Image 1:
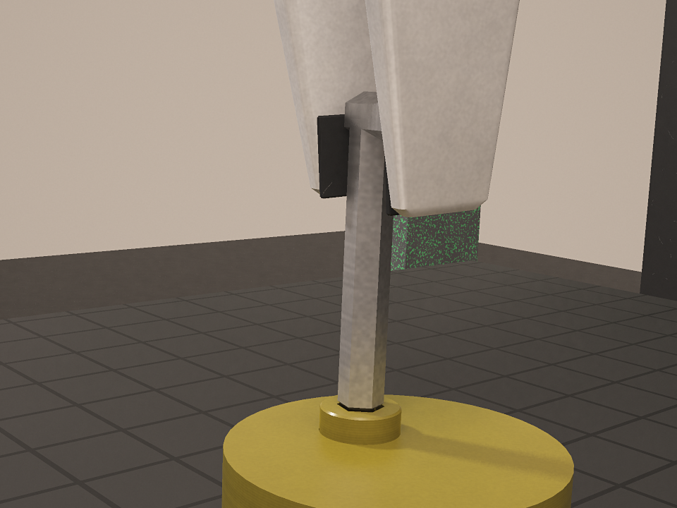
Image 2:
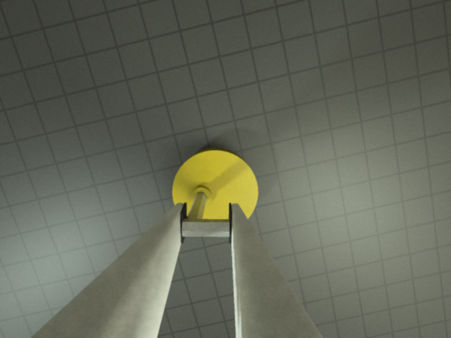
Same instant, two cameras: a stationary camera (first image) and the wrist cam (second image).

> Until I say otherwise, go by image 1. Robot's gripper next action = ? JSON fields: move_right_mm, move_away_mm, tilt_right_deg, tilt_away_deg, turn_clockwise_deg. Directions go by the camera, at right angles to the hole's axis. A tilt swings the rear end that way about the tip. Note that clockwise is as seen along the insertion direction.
{"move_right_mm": 0.1, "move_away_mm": 0.0, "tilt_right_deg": 0, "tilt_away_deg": 0, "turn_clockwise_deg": 0}
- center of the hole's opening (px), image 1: (360, 405)
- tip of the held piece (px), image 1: (360, 404)
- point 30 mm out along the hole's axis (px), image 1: (367, 259)
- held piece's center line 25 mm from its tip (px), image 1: (366, 283)
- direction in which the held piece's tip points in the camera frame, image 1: [-0.04, 0.99, 0.16]
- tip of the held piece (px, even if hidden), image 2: (200, 197)
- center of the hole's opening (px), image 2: (200, 197)
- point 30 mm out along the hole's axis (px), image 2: (196, 210)
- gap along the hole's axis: 0.2 mm
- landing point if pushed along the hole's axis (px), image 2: (200, 197)
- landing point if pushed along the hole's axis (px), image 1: (360, 405)
